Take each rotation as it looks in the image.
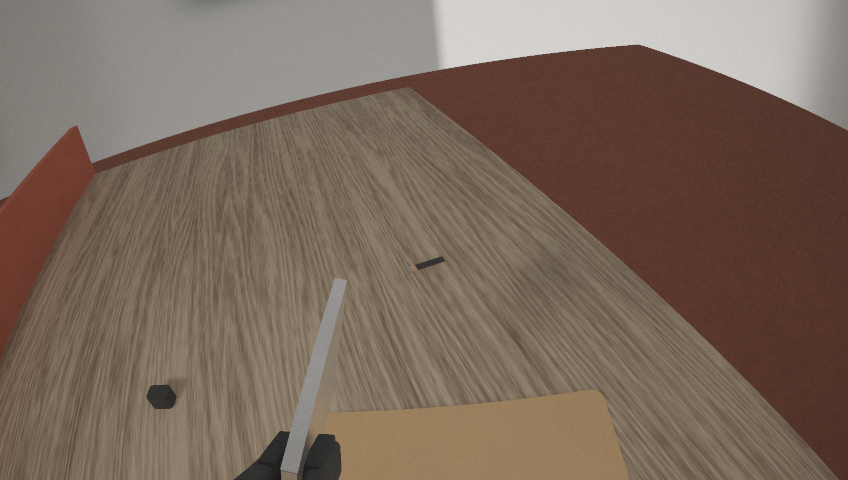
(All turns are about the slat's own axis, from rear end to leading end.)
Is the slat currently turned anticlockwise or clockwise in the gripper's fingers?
clockwise
